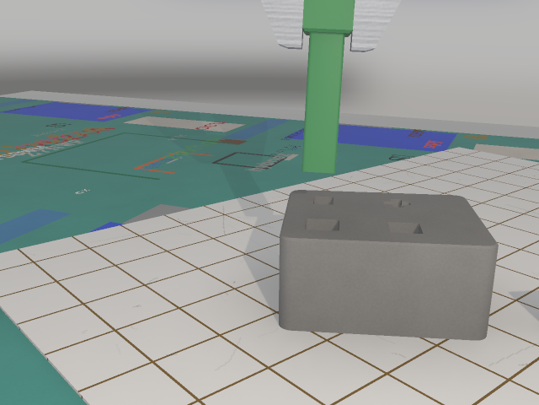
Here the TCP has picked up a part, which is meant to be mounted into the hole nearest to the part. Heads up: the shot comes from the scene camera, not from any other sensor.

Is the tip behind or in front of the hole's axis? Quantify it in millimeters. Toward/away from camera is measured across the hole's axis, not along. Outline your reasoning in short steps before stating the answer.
Tip at (318, 170), hole at (322, 224)
Gap along the axis ≈ 18.2 mm
Pushed straight in, it lands at (317, 217)
Its miss has a component of 7.2 px away from the viewer
Scale that way ≈ 0.88 px/mm
Offset = 7.2 / 0.88 = 8.2 mm
=> behind, 8.2 mm
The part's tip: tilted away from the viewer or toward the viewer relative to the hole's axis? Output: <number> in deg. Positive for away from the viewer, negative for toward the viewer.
-7
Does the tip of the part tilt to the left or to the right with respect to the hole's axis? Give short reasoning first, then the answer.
Tip at (318, 170)
50 mm back along its center line: (327, 29)
If it were straight, that would be at (323, 29)
The difference has a component of 4.4 px to the right
At about 2.87 px/mm, that's 4.4 / 2.87 = 1.5 mm
Its back end leans asin(1.5 / 50) = 2° that way, so its tip points to the left
=> left
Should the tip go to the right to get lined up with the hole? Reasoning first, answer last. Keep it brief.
Tip at (318, 170), hole at (322, 224)
Gap along the axis ≈ 18.2 mm
Pushed straight in, it lands at (317, 217)
Its miss has a component of 5.3 px to the left
Scale that way ≈ 2.7 px/mm
Offset = 5.3 / 2.7 = 2.0 mm
=> yes
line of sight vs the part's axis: 83 degrees
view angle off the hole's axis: 71 degrees
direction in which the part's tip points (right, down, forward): [-0.05, 0.98, 0.19]
